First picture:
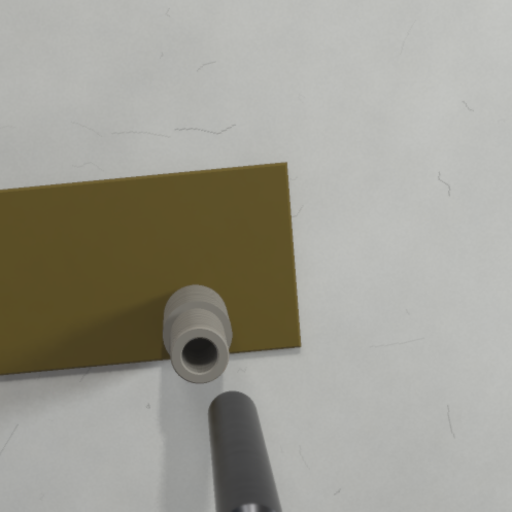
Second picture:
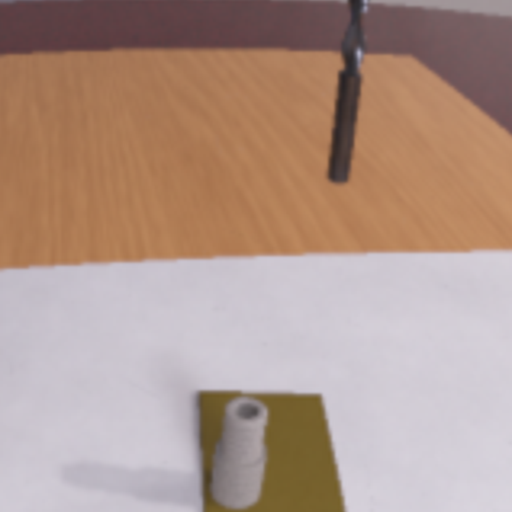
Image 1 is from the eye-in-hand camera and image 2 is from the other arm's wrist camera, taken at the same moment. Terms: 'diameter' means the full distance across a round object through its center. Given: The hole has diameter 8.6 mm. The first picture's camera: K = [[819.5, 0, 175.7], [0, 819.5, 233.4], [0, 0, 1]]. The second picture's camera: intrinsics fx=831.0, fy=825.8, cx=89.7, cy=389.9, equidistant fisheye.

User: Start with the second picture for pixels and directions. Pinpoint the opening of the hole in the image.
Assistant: (246, 409)

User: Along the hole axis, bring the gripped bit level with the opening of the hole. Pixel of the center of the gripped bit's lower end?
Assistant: (299, 417)

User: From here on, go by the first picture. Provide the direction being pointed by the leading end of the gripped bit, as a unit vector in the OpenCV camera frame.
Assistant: [0.01, -0.14, 0.99]

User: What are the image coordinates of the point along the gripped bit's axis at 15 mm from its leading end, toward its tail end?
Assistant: (240, 460)

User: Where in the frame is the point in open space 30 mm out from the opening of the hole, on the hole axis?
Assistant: (204, 398)

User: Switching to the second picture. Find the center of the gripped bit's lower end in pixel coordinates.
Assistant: (337, 180)

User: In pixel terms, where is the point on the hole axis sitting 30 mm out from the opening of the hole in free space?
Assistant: (255, 337)

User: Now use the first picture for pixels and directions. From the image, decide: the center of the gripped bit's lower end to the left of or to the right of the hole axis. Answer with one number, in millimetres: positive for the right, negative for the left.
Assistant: 1.4

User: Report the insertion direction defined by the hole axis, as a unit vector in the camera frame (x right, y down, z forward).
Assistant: [0.00, -0.14, 0.99]

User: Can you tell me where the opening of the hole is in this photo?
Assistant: (199, 355)

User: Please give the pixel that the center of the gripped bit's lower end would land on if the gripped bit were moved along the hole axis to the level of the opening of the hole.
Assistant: (206, 280)

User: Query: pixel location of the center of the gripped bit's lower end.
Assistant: (232, 412)

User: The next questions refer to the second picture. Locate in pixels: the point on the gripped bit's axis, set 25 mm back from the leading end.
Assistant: (347, 96)

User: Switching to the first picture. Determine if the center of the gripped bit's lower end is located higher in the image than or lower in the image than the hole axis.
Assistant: higher

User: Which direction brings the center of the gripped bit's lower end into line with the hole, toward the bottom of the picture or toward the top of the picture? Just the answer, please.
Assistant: down
